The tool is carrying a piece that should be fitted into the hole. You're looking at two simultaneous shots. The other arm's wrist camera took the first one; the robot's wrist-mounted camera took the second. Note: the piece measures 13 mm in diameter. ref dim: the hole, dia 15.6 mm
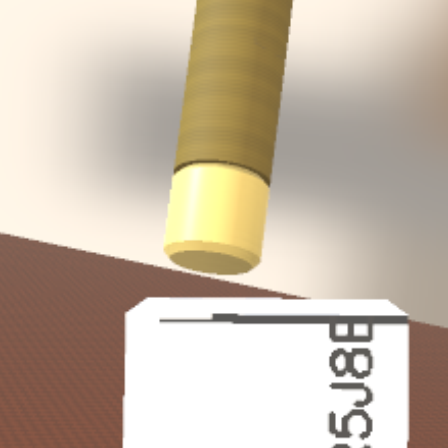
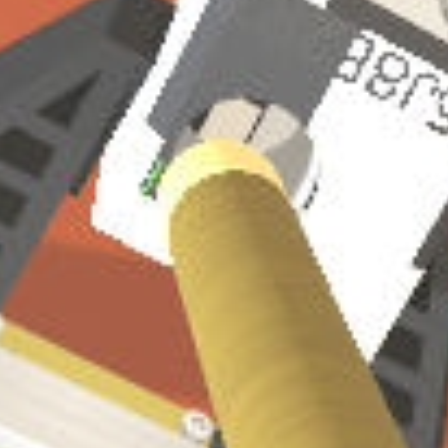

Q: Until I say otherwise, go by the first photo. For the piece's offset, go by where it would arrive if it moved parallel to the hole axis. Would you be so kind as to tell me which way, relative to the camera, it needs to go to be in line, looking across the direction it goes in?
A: Away from the camera

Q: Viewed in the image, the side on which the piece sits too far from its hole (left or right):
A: Left

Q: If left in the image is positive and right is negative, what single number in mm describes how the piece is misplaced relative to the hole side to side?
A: +1.9 mm

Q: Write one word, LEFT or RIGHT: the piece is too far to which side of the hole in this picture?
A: LEFT

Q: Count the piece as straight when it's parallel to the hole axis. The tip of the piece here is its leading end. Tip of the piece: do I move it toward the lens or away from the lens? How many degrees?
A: Away from the lens, 3°

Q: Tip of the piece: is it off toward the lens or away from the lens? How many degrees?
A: Toward the lens, 3°

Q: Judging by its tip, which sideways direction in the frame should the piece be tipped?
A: Right

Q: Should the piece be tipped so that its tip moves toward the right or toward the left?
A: Its tip should move toward the right.
